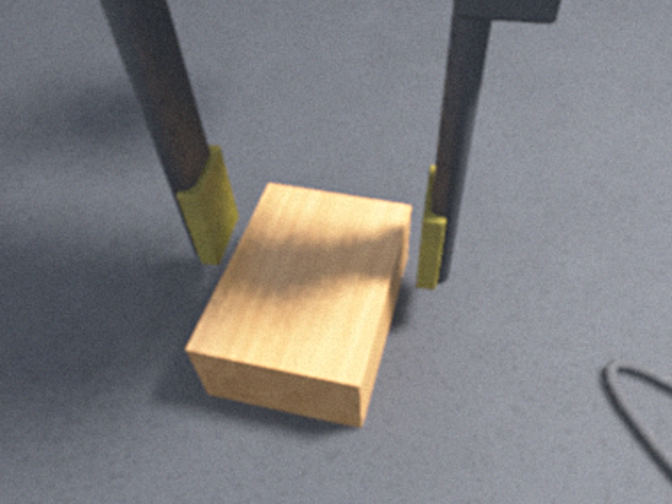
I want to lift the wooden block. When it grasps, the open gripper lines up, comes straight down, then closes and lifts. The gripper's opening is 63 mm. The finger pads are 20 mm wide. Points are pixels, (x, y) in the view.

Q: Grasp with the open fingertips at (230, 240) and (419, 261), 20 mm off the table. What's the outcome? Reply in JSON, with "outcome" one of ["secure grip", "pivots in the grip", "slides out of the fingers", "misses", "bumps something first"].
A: {"outcome": "secure grip"}
